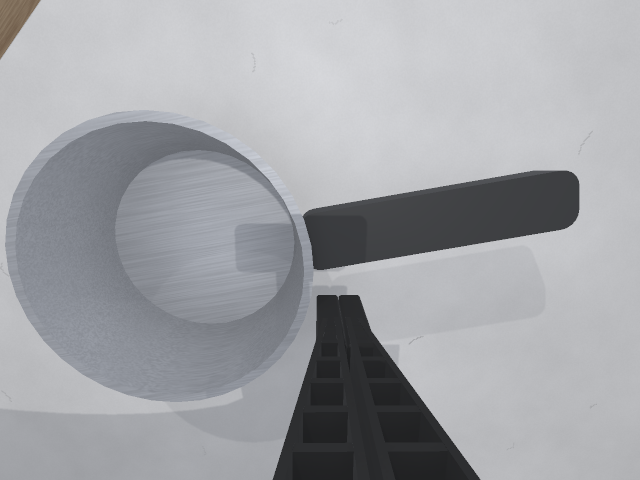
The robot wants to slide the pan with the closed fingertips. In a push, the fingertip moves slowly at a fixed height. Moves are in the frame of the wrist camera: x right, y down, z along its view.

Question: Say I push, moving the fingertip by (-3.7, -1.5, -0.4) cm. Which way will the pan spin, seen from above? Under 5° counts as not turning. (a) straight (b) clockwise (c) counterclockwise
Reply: a

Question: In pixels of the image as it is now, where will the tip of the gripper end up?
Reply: (251, 283)
